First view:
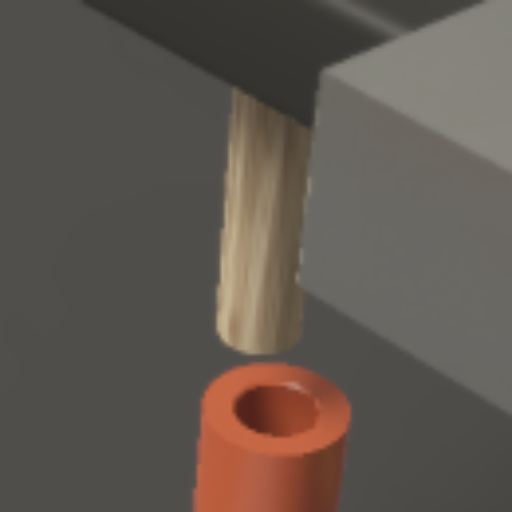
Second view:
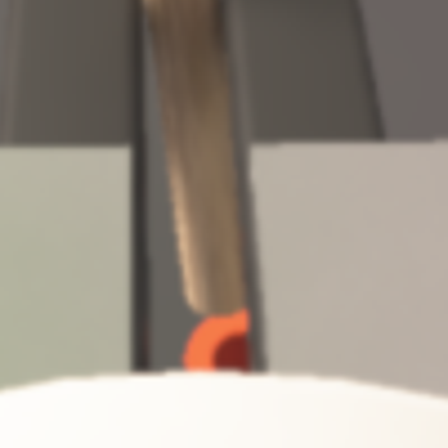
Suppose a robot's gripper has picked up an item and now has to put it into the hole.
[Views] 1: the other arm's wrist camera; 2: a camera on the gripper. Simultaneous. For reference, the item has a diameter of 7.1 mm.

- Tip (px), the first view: (259,328)
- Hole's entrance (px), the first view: (276,408)
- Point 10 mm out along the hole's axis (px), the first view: (286,315)
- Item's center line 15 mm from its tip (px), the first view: (271,182)
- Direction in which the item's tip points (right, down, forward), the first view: [-0.09, 0.77, 0.63]
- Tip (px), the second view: (221,289)
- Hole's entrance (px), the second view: (248,359)
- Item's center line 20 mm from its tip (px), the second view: (202,147)
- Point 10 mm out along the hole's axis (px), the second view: (243,291)
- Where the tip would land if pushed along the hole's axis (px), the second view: (225,352)
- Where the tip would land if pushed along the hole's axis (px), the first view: (250,413)
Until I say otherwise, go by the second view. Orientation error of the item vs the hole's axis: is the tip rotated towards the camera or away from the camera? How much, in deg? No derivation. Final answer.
1 degree away
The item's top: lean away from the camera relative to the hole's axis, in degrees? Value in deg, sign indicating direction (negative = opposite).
-1
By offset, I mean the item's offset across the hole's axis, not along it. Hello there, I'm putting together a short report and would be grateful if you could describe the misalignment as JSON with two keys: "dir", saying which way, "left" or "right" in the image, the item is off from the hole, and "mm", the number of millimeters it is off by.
{"dir": "left", "mm": 2.3}
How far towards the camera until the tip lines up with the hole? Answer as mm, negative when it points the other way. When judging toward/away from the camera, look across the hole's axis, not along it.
0.9
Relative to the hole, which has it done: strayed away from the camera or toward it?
away
